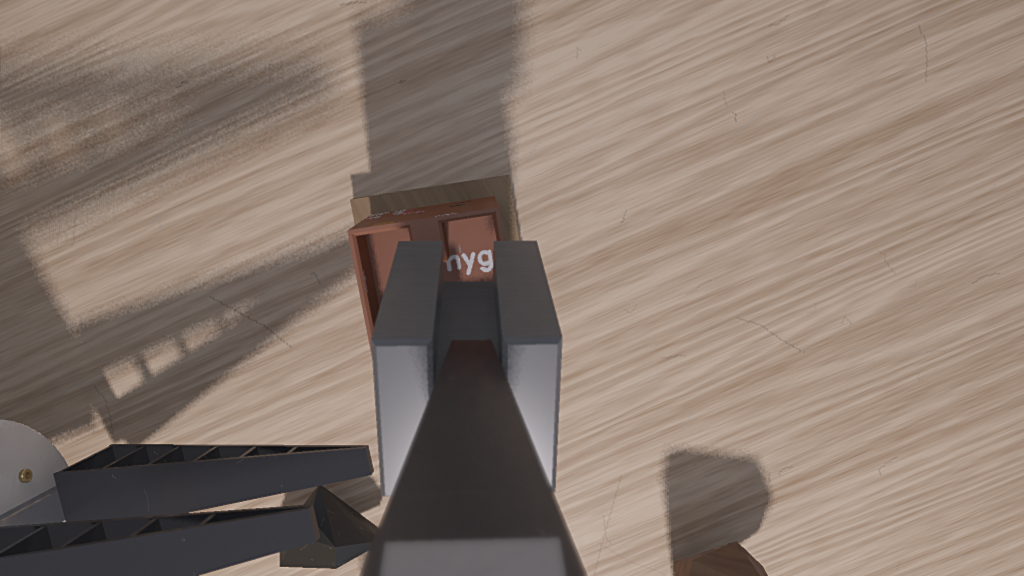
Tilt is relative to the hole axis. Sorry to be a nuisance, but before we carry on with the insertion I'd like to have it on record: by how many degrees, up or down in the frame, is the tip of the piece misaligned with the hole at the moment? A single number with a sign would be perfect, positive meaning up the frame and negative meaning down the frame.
+11°

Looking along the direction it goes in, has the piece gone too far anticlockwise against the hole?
No

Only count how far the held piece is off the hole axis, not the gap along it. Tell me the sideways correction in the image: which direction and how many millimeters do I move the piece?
Left, 11.0 mm
